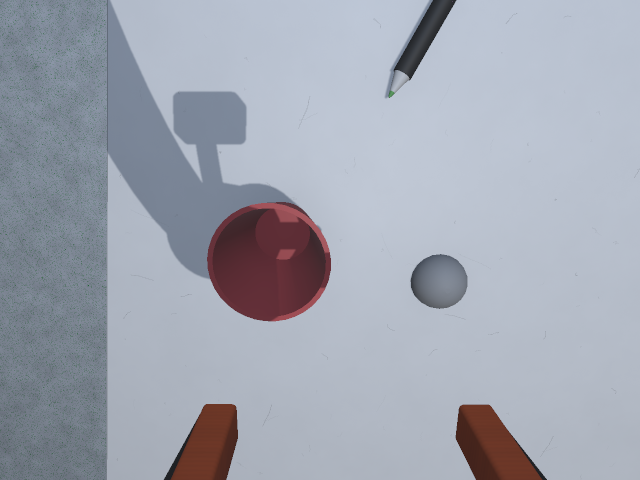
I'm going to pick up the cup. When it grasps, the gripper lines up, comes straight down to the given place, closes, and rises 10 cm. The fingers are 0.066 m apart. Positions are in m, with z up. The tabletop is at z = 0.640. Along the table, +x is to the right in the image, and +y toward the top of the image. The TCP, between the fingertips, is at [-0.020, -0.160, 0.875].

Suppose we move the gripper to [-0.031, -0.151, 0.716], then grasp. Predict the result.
It's held firmly, and lifts cleanly.

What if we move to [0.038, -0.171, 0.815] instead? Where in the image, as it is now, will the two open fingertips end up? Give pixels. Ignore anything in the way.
[389, 347] and [528, 348]

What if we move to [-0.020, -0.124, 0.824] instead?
[259, 257] and [417, 258]

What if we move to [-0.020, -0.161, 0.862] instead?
[246, 394] and [441, 395]

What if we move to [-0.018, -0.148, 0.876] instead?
[240, 387] and [467, 388]

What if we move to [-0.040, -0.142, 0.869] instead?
[173, 356] and [390, 357]

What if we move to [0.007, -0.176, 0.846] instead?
[324, 401] and [492, 402]

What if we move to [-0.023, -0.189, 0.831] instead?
[255, 404] and [405, 404]
